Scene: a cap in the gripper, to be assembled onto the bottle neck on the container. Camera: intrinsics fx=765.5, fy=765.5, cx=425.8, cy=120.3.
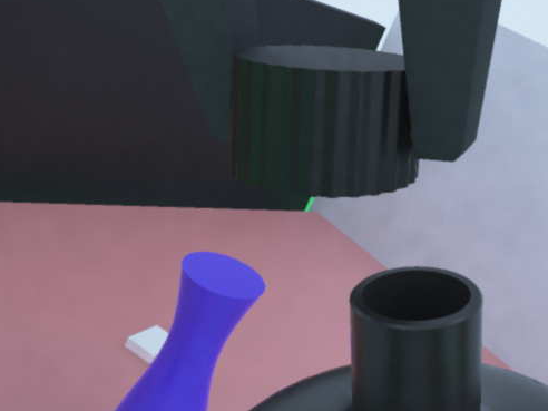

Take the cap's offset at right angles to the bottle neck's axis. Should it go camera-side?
Yes.
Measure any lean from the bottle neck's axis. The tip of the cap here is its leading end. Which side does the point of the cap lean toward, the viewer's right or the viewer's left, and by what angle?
The viewer's left, 4°
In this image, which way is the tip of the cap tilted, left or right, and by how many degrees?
Left, 4 degrees
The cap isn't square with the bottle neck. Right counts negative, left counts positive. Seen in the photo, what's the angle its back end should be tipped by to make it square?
4°
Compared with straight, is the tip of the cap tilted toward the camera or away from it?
The tip is tilted 2° toward the camera.
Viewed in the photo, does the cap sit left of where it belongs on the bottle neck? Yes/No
Yes
